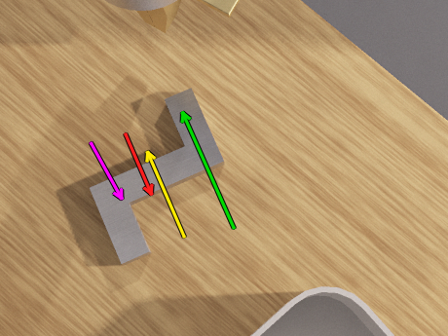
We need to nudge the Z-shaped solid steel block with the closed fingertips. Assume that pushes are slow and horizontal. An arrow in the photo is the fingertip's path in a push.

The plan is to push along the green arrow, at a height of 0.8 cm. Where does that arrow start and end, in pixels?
From (233, 227) to (182, 112)

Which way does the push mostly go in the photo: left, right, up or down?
up

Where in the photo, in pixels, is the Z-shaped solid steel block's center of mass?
(157, 176)

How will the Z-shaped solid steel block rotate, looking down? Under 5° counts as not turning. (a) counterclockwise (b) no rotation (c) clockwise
a
